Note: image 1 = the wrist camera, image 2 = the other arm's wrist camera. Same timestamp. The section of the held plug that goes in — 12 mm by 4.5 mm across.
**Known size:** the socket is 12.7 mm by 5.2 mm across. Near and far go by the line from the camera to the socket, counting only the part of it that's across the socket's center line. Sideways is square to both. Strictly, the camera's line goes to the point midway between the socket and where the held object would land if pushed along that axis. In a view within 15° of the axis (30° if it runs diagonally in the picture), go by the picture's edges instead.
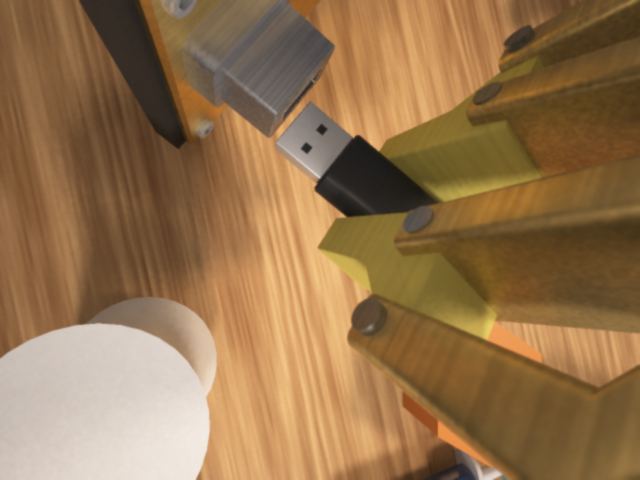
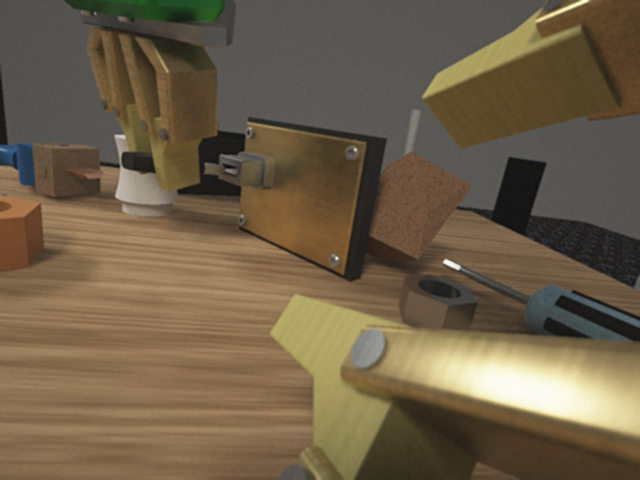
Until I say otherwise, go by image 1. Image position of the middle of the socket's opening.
[301, 95]

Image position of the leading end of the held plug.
[291, 125]

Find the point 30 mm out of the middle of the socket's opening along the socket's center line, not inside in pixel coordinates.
[403, 184]

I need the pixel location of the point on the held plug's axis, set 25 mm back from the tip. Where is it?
[380, 199]

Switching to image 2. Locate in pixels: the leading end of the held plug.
[218, 169]

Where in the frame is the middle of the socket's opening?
[229, 170]

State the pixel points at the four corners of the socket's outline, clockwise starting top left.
[222, 162], [237, 167], [236, 177], [222, 172]

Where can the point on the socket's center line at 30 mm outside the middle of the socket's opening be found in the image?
[173, 169]

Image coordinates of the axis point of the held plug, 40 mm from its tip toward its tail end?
[139, 161]

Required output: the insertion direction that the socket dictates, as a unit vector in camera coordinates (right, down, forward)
[0.67, -0.12, 0.73]

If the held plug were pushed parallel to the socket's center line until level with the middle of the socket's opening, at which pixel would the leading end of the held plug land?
[222, 169]

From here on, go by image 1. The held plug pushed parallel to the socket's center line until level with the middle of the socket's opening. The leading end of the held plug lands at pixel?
[283, 117]

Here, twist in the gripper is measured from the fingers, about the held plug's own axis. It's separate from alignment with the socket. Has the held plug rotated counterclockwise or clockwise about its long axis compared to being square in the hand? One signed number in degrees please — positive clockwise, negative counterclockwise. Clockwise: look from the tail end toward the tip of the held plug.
-9

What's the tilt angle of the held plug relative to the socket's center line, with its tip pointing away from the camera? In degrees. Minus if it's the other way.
4
